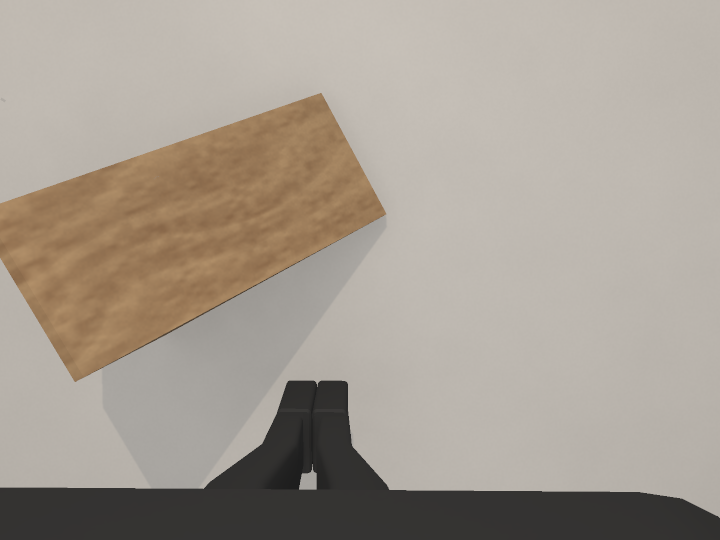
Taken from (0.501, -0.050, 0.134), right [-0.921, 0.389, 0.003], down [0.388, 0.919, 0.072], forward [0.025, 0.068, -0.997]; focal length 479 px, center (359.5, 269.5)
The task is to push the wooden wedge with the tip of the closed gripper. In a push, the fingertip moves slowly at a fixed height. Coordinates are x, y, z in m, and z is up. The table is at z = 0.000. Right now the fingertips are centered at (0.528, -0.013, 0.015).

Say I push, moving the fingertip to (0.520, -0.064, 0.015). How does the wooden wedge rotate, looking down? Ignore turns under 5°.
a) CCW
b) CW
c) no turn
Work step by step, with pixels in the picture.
The push goes from (317, 409) to (264, 210).
In the picture, it goes mostly up.
The center of mass is at (191, 235).
The push's line passes right of the center of mass.
Pushing up, right of the center of mass, turns it counterclockwise.
Answer: a
